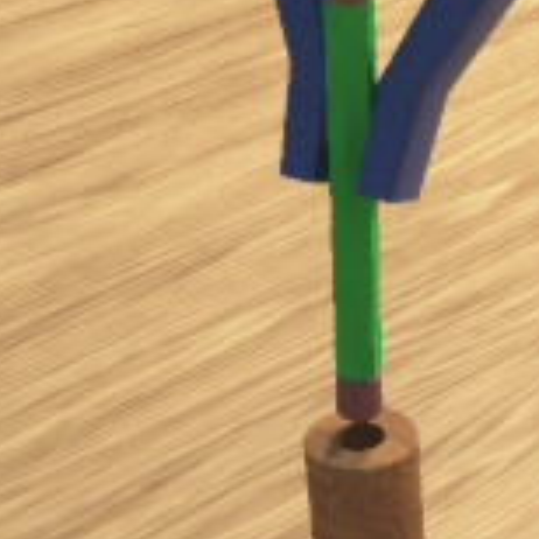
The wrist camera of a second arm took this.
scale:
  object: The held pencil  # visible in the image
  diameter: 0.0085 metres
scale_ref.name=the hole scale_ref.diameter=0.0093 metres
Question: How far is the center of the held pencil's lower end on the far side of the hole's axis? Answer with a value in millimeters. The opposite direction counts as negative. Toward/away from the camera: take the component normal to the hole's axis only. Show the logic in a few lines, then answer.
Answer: Lower end at (359, 412), hole at (360, 436)
Gap along the axis ≈ 3.4 mm
Pushed straight in, it lands at (360, 427)
Its miss has a component of 8.5 px to the far side
Scale that way ≈ 3.05 px/mm
Offset = 8.5 / 3.05 = 2.8 mm
So: 2.8
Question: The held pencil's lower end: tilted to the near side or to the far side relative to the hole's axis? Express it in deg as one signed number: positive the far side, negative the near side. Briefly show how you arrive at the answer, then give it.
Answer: Lower end at (359, 412)
50 mm back along its center line: (353, 175)
If it were straight, that would be at (341, 173)
The difference has a component of 2.7 px to the near side
At about 2.59 px/mm, that's 2.7 / 2.59 = 1.0 mm
Its tail end leans asin(1.0 / 50) = 1° that way, so its lower end points to the far side
So: 1
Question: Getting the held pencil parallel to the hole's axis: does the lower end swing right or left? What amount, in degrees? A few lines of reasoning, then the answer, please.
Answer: Lower end at (359, 412)
50 mm back along its center line: (353, 175)
If it were straight, that would be at (341, 173)
The difference has a component of 12.4 px right
At about 5.84 px/mm, that's 12.4 / 5.84 = 2.1 mm
Its tail end leans asin(2.1 / 50) = 2° that way, so its lower end points left
So: 2° right
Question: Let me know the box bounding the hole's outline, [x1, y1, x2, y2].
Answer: [335, 422, 385, 451]
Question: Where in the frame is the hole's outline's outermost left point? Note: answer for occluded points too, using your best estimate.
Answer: (335, 438)
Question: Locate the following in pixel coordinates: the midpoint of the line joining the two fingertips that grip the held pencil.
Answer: (349, 187)
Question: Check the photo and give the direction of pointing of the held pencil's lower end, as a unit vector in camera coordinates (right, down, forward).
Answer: [-0.05, 0.87, 0.50]
